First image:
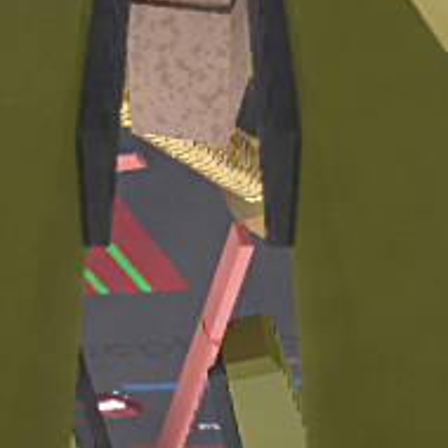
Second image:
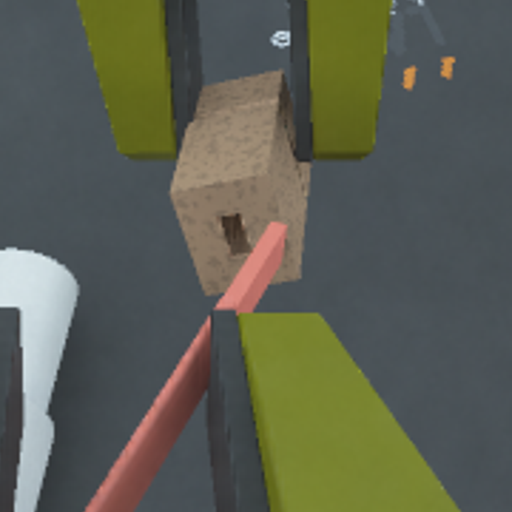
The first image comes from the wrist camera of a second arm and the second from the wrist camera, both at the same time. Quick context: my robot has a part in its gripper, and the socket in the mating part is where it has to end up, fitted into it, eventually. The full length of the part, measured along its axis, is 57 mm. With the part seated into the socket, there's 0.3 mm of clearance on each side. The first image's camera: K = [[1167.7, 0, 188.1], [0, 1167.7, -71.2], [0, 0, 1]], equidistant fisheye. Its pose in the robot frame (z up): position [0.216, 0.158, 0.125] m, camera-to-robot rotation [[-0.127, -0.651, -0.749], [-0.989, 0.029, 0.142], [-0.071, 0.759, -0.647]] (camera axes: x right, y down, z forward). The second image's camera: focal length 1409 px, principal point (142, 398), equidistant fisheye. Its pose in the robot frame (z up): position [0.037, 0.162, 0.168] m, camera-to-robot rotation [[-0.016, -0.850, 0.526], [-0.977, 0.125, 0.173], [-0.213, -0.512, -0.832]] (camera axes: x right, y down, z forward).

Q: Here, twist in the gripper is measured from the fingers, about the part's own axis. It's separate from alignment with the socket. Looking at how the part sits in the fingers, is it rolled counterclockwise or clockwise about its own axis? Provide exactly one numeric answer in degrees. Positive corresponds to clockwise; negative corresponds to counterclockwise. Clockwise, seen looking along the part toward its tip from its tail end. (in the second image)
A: 4

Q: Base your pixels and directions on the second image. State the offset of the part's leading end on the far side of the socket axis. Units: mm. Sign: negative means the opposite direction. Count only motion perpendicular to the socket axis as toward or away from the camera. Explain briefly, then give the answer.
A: The second image: tip at (277, 241), socket at (235, 236)
The first image: tip at (243, 234), socket at (192, 102)
Let g be the gap along the axis, d the offset away from the second image's camera, and s the offset to the right in the second image
s ≈ 3.7 mm
In the second image it looks -0.3 mm out along the axis: 0.53 g + 0.85 d - 0.02 s = -0.3
In the first image it looks 13.3 mm out along the axis: 0.8 g - 0.59 d - 0.11 s = 13.3
Solving: g = 11.6 mm, d = -7.5 mm
So: -7.5

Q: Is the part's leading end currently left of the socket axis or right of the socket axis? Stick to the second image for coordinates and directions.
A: Right

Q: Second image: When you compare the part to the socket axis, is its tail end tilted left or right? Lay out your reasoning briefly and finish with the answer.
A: Tip at (277, 241)
30 mm back along its center line: (146, 452)
If it were straight, that would be at (244, 475)
The difference has a component of 100.9 px left
At about 14.73 px/mm, that's 100.9 / 14.73 = 6.8 mm
Its tail end leans asin(6.8 / 30) = 13° that way, so its tip points right
So: Left

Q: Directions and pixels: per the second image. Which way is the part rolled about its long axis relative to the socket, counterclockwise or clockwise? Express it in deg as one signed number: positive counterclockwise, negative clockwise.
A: -22

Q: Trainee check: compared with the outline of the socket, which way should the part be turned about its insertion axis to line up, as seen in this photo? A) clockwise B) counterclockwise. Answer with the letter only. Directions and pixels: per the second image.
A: B
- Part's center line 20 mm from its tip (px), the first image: (198, 365)
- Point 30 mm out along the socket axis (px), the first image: (193, 310)
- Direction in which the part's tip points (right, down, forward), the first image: [0.22, -0.88, -0.43]
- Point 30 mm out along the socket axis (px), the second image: (198, 440)
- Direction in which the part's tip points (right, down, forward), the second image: [0.37, -0.57, 0.74]
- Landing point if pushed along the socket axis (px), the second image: (285, 174)
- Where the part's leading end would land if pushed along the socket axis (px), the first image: (246, 144)
